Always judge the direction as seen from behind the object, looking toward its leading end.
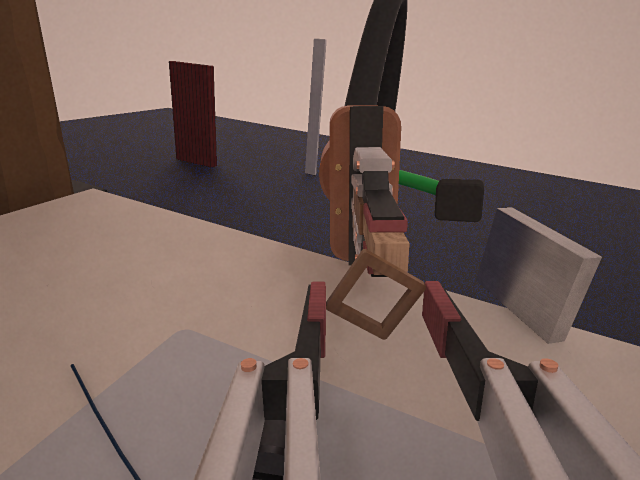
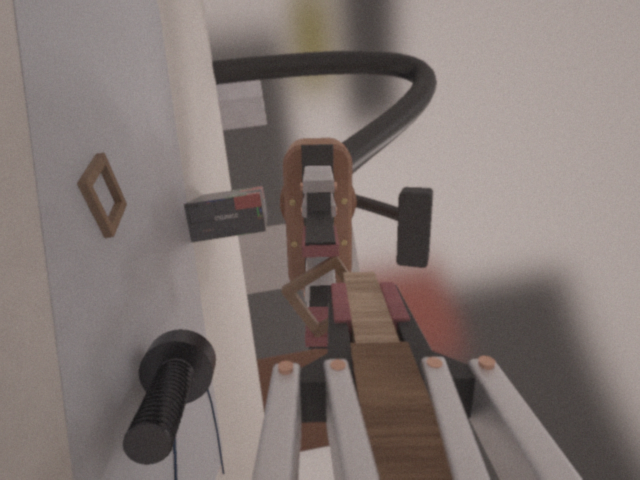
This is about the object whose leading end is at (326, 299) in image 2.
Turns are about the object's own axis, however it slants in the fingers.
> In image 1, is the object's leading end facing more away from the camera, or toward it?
Away
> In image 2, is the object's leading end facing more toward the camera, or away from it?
Toward
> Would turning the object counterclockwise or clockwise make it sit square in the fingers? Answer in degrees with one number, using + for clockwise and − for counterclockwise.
-32
